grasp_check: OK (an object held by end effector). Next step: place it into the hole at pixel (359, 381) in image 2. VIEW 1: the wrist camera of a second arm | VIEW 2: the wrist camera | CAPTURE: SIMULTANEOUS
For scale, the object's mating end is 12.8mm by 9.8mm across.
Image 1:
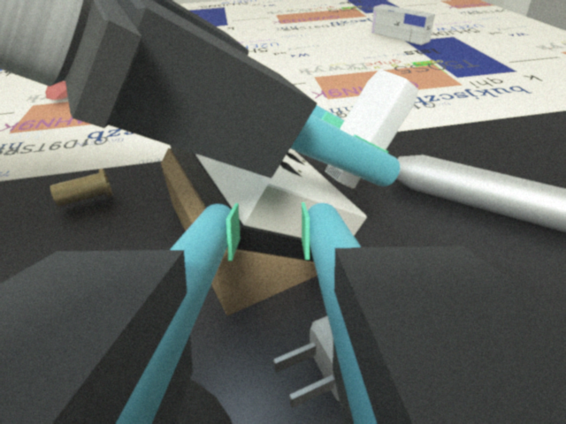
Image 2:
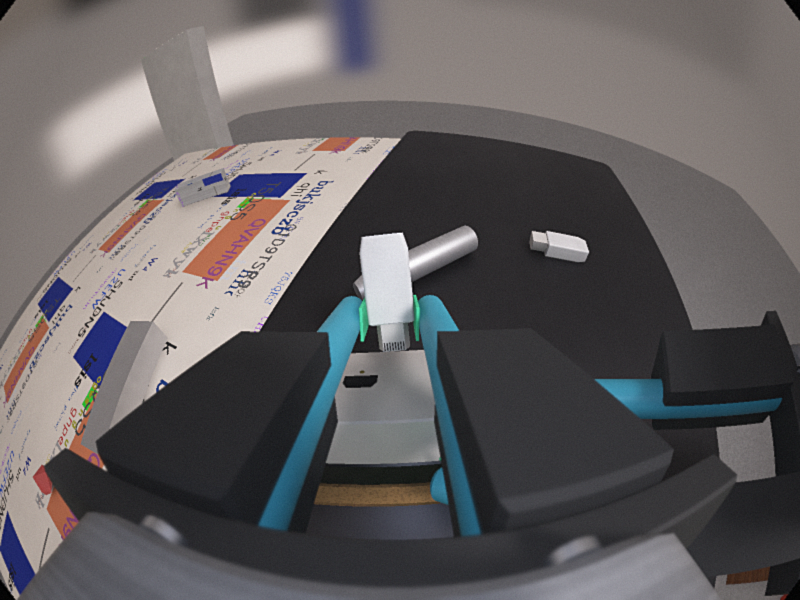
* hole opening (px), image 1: [286, 166]
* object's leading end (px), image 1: [337, 178]
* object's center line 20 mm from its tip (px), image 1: [363, 138]
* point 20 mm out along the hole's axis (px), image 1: [310, 126]
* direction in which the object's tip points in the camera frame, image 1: [-0.48, 0.83, 0.27]
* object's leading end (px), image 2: [395, 347]
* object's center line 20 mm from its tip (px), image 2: [389, 300]
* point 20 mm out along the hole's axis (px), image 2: [354, 331]
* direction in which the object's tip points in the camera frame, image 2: [0.10, 0.97, 0.20]
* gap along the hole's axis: 7 mm
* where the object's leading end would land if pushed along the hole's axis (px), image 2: [396, 362]
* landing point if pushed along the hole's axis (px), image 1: [329, 191]
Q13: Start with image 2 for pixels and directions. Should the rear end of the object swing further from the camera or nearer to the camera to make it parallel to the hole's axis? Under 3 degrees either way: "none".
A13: none
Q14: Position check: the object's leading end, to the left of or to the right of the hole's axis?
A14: right
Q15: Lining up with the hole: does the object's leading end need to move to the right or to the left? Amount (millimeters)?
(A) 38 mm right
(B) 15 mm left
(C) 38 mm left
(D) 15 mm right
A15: B
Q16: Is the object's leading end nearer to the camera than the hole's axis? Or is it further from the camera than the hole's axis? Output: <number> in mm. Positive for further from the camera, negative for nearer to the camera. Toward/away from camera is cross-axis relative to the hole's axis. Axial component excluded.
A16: +16
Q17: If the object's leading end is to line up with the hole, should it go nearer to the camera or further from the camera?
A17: nearer
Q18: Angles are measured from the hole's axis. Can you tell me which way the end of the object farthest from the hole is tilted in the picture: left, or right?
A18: Left
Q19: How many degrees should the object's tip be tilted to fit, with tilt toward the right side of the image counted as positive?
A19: -3°
